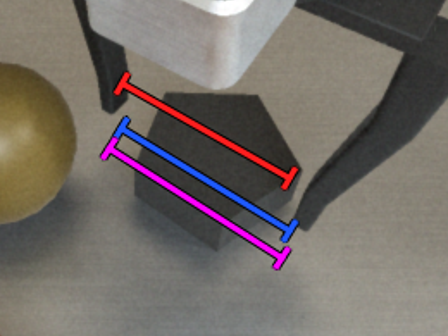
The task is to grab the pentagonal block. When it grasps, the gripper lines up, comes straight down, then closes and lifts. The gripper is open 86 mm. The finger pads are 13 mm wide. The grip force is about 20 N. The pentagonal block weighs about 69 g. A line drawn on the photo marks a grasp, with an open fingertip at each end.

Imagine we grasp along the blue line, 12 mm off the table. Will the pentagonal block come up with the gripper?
Yes.
